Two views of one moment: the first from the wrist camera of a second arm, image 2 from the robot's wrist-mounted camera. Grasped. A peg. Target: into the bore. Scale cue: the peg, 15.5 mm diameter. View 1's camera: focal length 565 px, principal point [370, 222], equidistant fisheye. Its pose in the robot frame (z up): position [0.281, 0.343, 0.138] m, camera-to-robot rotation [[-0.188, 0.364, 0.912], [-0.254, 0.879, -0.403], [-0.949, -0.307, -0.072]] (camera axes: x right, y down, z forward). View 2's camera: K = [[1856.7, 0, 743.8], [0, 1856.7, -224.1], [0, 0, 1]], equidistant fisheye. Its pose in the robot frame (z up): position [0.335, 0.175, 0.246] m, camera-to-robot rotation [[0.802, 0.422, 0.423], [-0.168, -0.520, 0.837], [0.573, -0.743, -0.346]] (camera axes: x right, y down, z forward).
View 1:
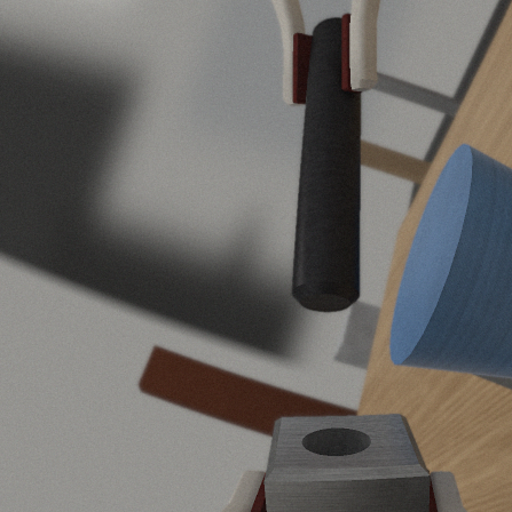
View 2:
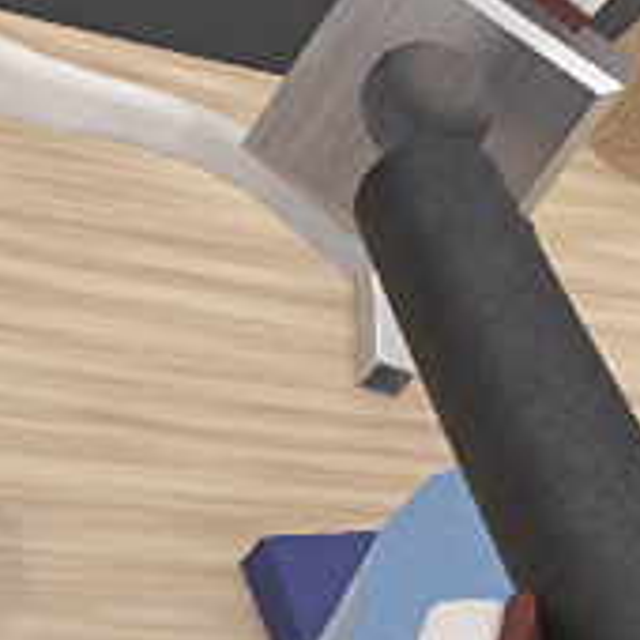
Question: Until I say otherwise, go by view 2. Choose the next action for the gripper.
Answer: Tilt the peg's back end 23 deg left and 20 deg toward the top of the picture, pivoting on its tip. Move the peg 4.9 mm left and 1.4 mm toward the top of the picture. Then slide it straight in.
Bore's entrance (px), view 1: [336, 441]
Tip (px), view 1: [325, 303]
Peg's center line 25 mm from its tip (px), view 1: [328, 207]
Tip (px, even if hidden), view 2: [423, 188]
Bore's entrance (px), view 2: [425, 106]
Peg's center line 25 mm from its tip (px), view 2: [497, 342]
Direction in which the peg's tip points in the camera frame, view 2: [-0.40, -0.38, 0.83]
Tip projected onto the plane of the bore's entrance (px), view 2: [466, 119]
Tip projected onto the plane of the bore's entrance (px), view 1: [328, 433]

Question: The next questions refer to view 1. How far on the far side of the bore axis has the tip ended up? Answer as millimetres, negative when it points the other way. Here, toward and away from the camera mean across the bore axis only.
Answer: +4.8

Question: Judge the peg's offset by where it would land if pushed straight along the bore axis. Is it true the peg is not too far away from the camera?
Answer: No

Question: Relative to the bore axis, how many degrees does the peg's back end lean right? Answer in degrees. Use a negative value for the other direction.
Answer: +3

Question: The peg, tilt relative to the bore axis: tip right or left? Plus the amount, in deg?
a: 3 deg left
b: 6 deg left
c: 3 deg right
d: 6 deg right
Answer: a
